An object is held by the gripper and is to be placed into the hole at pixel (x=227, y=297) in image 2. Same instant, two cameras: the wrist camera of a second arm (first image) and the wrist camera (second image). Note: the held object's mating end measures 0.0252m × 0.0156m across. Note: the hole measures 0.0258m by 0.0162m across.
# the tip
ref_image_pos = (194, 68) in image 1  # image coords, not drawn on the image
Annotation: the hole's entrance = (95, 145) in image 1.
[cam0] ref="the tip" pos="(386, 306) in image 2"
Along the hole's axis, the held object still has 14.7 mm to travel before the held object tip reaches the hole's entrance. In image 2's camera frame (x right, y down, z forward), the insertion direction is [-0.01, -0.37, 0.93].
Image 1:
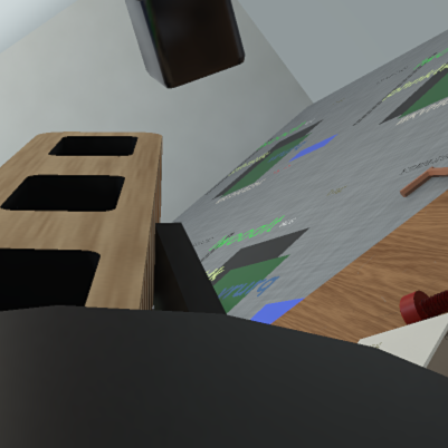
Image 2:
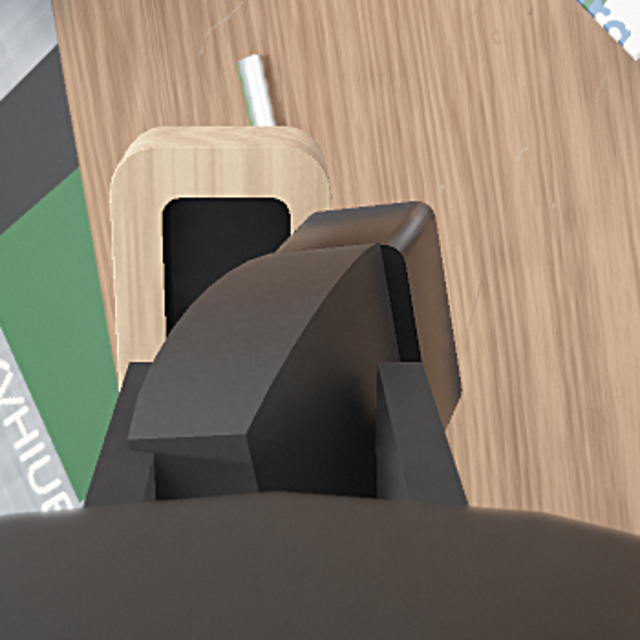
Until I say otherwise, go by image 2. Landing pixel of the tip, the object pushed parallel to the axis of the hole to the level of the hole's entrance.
(377, 275)
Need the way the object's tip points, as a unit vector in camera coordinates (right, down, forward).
[0.30, -0.44, 0.85]
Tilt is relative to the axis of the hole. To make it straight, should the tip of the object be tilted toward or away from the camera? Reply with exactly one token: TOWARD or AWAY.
AWAY
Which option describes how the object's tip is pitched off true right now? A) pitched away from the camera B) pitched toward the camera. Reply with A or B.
B
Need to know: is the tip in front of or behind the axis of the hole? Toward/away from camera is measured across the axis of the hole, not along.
in front
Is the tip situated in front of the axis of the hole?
yes
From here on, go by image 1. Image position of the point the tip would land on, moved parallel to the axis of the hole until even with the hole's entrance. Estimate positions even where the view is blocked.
(191, 143)
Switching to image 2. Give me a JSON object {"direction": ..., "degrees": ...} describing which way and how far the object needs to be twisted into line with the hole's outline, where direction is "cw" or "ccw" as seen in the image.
{"direction": "cw", "degrees": 10.7}
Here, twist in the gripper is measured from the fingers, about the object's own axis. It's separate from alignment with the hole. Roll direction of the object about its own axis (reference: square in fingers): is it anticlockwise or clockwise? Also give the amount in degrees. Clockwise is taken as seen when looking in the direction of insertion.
anticlockwise, 11.7 degrees
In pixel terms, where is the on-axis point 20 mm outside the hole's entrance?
(221, 344)
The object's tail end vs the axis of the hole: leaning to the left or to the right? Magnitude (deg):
left, 18.1 degrees
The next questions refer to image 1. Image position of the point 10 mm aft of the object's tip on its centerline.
(179, 18)
